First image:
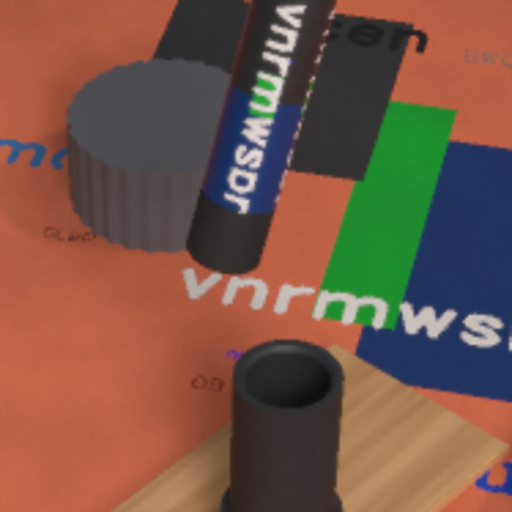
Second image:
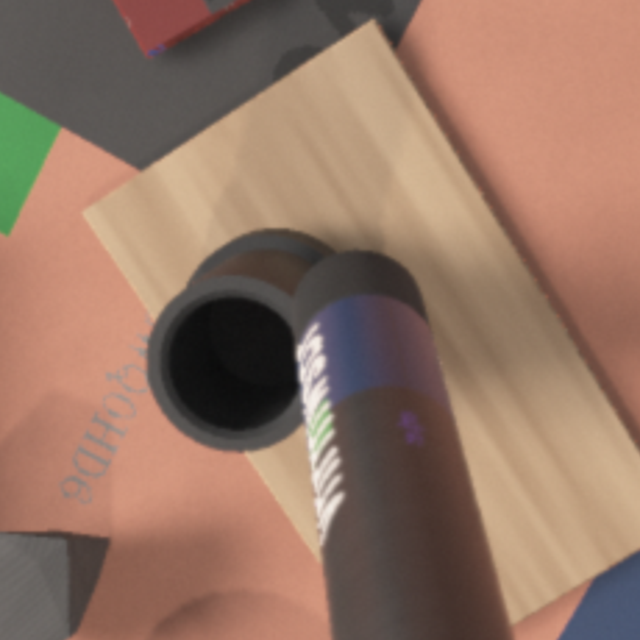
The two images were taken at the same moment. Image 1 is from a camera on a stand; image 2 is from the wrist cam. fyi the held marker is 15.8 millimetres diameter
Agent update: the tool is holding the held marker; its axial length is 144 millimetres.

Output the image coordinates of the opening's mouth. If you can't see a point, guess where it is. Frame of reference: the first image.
(288,376)
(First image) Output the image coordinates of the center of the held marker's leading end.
(221,257)
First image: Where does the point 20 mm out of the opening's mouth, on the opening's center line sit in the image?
(291,301)
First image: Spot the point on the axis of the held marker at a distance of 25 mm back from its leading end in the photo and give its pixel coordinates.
(252,147)
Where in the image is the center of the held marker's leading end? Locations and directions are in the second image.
(357,308)
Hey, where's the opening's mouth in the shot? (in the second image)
(234,365)
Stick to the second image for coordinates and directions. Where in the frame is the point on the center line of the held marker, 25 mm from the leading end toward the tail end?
(375,400)
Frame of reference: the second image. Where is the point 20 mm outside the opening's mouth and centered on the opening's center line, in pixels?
(213,390)
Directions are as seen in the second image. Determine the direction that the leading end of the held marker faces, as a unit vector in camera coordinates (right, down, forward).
[-0.15, -0.54, 0.83]
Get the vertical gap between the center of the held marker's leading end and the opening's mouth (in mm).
19.6 mm
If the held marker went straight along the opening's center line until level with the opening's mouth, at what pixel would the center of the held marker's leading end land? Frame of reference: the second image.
(367,290)
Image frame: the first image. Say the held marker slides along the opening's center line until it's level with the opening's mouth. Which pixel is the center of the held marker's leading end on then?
(220,330)
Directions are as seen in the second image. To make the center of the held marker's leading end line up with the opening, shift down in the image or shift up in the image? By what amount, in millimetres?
Down, 9.7 mm
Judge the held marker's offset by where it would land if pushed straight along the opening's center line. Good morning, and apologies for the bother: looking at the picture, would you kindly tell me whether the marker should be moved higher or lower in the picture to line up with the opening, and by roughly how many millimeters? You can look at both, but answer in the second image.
Lower, by 9.7 mm
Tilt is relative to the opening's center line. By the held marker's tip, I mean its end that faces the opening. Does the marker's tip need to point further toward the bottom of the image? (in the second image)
Yes
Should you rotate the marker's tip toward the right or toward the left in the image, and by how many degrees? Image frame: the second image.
Toward the right, 8°
